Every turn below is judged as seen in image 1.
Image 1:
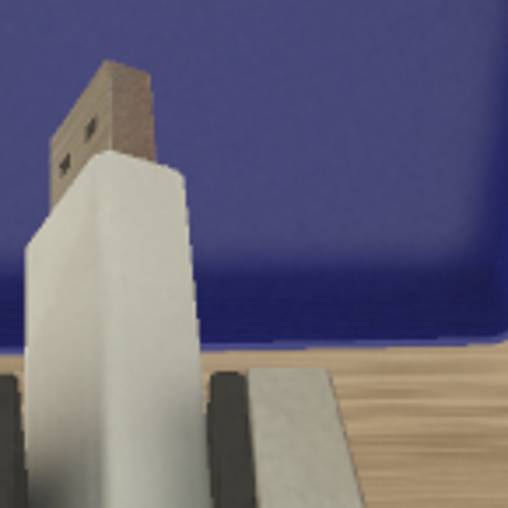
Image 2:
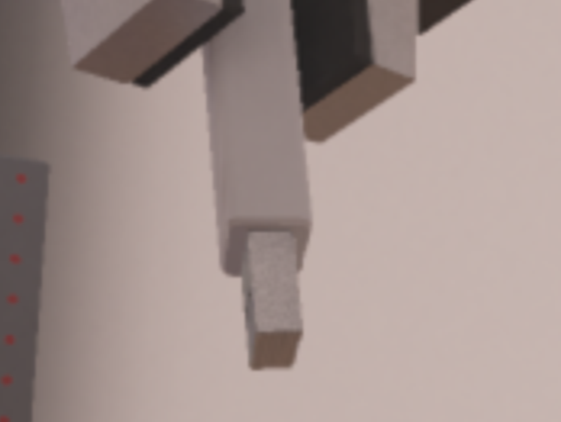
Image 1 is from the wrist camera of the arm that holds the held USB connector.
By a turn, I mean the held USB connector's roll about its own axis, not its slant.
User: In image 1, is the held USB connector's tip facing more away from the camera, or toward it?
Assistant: Away

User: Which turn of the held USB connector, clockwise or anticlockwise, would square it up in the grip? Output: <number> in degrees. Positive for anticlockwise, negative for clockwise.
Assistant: 26.4
